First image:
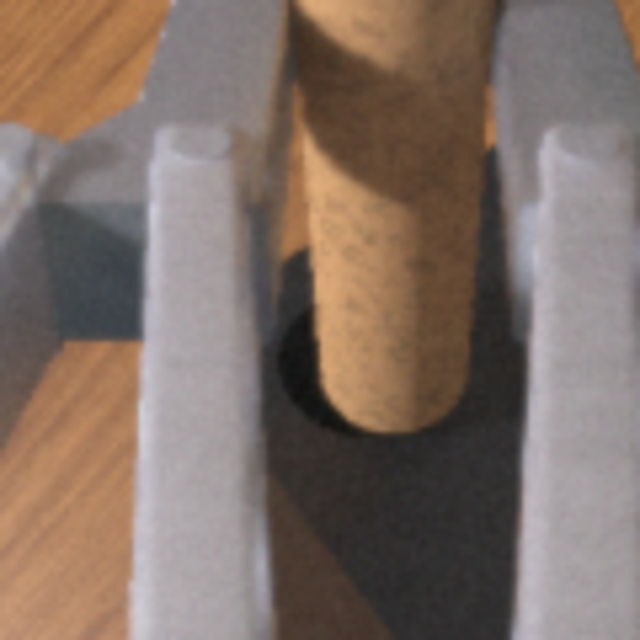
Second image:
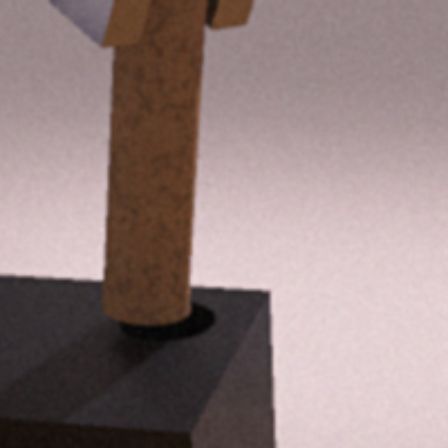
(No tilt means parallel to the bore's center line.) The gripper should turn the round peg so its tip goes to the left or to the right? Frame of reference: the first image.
So the tip goes to the left.

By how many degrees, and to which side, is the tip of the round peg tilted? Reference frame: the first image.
8° to the right

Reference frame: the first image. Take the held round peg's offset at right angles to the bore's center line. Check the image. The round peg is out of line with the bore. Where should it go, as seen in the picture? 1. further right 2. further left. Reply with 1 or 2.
2

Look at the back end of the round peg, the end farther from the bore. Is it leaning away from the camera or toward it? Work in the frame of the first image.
Toward it
